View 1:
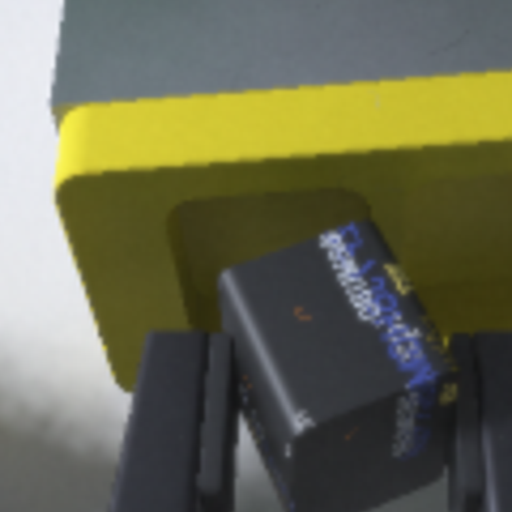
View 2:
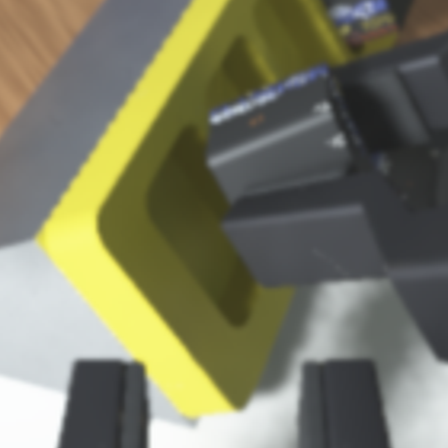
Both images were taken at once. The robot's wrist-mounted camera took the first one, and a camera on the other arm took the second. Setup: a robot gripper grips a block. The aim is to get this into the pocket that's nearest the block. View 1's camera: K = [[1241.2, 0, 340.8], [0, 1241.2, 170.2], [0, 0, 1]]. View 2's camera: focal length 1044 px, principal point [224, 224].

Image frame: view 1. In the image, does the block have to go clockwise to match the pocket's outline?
No.

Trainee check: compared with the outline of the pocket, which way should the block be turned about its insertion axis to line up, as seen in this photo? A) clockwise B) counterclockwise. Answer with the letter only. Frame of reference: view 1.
B

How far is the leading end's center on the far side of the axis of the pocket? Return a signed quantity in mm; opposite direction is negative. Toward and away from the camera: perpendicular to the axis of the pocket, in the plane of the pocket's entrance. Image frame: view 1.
-3.1

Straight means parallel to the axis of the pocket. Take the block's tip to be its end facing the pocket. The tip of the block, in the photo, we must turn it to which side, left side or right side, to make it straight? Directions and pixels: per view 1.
right

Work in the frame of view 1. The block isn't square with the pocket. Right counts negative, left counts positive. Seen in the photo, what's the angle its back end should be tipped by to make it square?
21°

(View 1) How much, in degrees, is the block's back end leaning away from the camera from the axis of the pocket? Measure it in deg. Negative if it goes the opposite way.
+4
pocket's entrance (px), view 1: [277, 278]
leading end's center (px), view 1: [299, 309]
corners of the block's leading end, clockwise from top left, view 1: [216, 271], [377, 215], [369, 340], [229, 394]
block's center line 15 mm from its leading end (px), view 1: [350, 412]
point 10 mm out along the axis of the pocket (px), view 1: [279, 344]
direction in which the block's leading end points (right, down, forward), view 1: [-0.41, -0.72, 0.56]
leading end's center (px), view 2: [244, 195]
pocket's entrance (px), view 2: [215, 225]
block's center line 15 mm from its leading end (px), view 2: [323, 164]
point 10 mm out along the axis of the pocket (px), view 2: [261, 215]
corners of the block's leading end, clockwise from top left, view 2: [212, 104], [277, 226], [277, 287], [205, 158]
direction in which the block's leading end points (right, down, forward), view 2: [-0.90, 0.35, 0.27]
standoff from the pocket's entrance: 7.2 mm
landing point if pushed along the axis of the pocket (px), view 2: [212, 203]
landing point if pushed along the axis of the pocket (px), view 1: [297, 262]

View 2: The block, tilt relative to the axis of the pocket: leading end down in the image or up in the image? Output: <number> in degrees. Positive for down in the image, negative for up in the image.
+7

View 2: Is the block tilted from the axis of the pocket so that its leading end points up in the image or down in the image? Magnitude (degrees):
7° down
